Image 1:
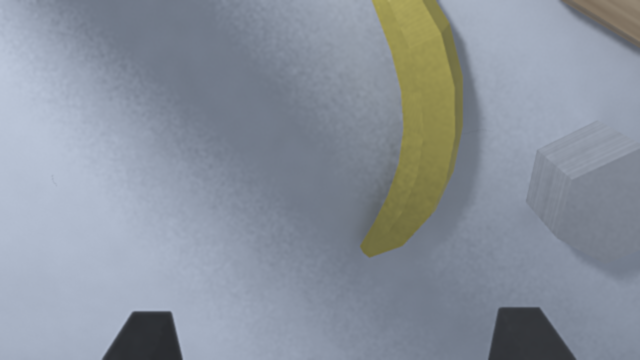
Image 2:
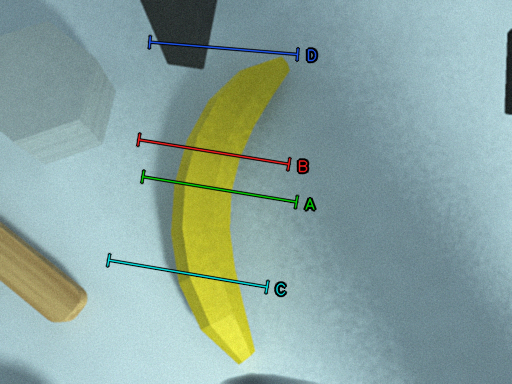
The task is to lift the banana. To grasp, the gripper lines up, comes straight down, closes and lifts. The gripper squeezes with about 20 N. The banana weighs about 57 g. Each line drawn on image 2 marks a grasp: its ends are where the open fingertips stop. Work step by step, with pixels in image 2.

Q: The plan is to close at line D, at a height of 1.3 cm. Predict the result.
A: Open fingertips: (149, 42) and (297, 54)
Way in: clear.
The fingers overlap it by 0.5 cm from their tips.
They meet a corner or a slope.
That's too steep for friction to hold.
Answer: It slips out of the fingers as they lift.
